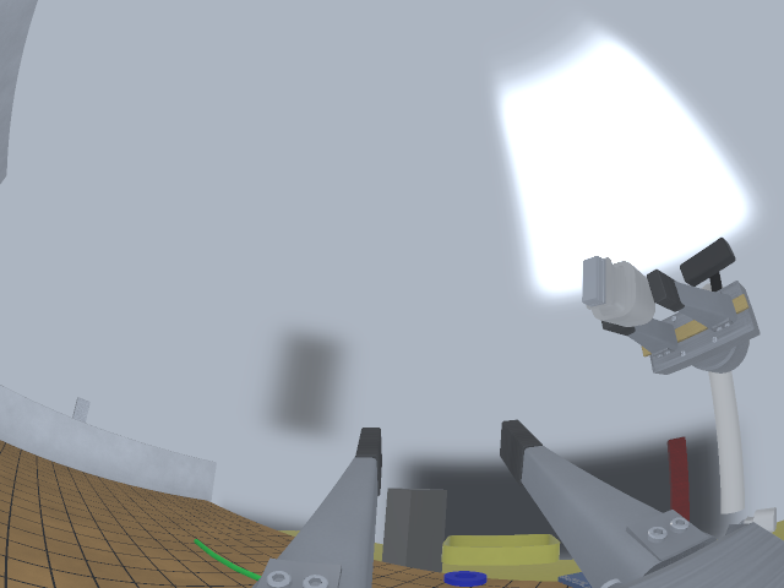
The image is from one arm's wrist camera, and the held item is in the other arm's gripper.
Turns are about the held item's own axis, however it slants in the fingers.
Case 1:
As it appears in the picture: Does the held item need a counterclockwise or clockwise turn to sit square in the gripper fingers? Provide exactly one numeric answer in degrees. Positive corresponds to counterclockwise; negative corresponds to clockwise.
+14

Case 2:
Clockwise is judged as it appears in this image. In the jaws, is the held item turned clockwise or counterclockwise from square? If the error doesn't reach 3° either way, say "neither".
clockwise

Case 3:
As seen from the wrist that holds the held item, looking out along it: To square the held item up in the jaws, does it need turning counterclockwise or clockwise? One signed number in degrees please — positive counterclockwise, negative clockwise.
-14

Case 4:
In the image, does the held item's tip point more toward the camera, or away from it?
toward

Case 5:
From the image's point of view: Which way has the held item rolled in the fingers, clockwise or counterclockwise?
clockwise
